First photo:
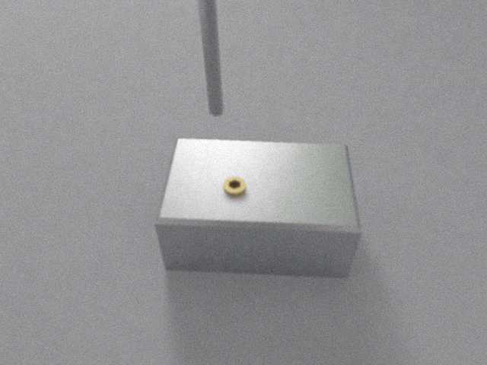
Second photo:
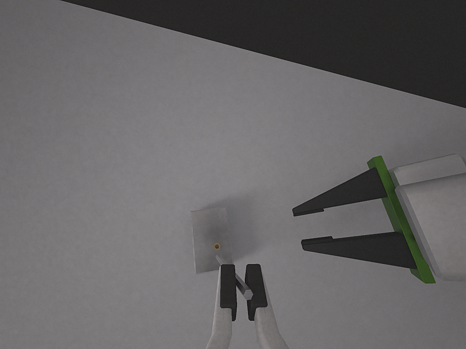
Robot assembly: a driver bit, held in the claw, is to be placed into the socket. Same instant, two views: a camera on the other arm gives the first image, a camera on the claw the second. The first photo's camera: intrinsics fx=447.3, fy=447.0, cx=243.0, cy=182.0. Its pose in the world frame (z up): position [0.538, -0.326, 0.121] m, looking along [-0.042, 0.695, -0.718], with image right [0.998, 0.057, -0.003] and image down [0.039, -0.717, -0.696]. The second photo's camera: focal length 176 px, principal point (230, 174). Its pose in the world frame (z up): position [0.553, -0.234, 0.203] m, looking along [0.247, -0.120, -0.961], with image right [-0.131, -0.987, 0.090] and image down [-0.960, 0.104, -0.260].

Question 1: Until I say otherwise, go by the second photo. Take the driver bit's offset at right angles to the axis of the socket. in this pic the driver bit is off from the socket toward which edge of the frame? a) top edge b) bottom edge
b

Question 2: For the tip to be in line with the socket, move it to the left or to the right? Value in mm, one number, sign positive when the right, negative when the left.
-0.4

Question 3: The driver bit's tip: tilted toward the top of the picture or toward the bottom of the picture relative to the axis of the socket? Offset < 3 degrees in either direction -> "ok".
ok

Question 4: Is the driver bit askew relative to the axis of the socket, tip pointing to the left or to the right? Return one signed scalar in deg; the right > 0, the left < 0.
-7
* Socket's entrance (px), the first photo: (234, 184)
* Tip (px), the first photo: (216, 112)
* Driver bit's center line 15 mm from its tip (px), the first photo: (212, 64)
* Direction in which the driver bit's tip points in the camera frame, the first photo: [0.01, 0.61, 0.80]
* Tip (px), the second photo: (217, 256)
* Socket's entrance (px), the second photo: (216, 246)
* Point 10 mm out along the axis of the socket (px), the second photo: (217, 248)
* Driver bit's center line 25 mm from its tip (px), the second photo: (223, 263)
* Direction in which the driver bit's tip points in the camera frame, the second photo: [-0.21, 0.27, 0.94]
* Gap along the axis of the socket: 26.0 mm
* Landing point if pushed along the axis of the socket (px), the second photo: (217, 251)
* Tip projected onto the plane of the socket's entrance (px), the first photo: (220, 183)

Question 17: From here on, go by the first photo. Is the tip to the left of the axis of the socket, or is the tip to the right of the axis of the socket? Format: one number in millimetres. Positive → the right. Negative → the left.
-4.1
